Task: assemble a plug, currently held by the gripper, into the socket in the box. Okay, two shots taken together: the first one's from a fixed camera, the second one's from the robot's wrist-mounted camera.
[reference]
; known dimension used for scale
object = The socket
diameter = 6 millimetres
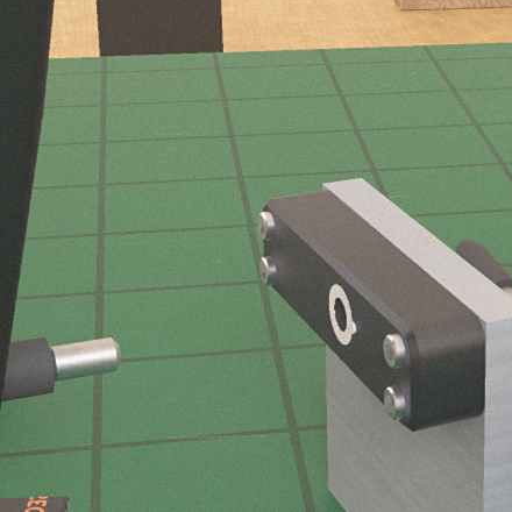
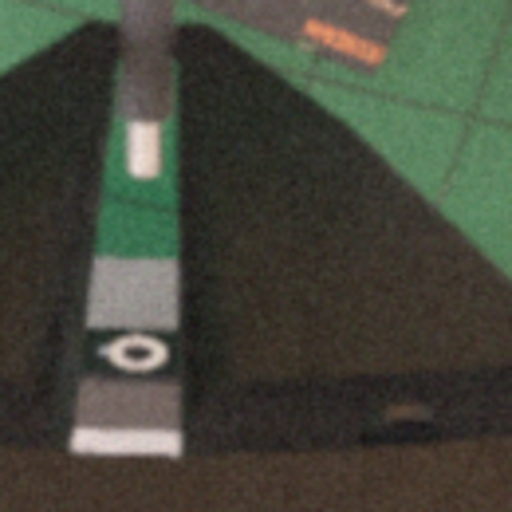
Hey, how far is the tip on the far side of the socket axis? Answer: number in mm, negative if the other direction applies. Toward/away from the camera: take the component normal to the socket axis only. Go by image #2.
-0.1
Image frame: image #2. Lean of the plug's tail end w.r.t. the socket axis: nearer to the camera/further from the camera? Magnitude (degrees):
nearer, 1°
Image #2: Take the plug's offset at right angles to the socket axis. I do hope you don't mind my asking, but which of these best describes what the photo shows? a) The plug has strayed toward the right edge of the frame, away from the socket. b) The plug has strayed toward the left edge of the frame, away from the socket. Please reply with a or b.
a
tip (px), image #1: (117, 353)
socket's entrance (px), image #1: (340, 314)
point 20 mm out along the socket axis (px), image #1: (227, 335)
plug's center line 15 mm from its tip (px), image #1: (21, 369)
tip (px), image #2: (144, 172)
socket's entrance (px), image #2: (137, 352)
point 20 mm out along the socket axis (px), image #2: (138, 262)
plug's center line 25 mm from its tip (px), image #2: (147, 34)
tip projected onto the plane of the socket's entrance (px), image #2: (142, 353)
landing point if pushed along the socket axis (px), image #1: (338, 312)
